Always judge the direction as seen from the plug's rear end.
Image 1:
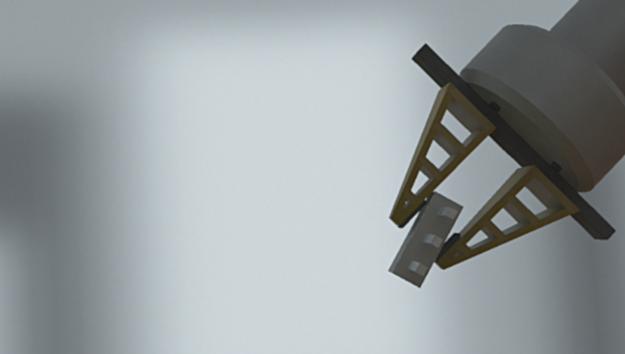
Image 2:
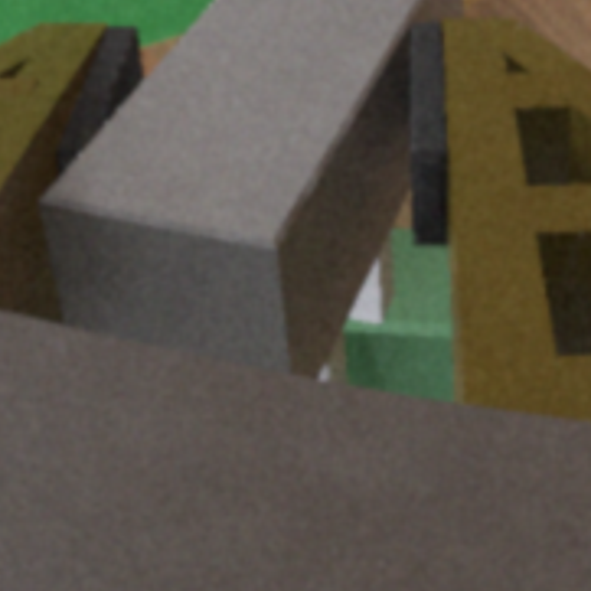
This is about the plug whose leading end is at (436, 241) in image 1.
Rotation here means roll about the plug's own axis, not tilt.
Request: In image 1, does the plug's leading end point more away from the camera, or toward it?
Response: toward

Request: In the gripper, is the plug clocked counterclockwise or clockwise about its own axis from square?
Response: clockwise
